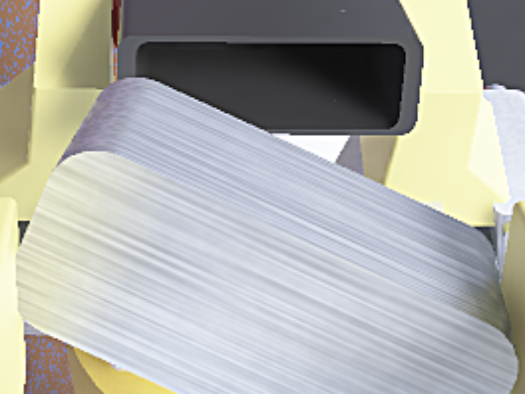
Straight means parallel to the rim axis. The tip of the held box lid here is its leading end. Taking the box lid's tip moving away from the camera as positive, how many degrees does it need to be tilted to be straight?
-6.0°
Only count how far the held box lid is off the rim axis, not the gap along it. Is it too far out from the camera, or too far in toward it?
Too far out from the camera, 1.5 mm.
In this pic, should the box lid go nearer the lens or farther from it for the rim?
Nearer
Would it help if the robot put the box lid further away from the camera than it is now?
No
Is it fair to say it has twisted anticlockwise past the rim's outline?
No
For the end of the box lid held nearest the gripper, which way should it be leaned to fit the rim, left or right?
right
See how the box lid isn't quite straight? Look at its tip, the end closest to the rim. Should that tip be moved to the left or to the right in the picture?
Left
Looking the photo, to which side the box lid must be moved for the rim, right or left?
Right
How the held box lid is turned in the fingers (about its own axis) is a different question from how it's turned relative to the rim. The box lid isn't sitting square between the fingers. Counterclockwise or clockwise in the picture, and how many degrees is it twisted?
Clockwise, 22.5°
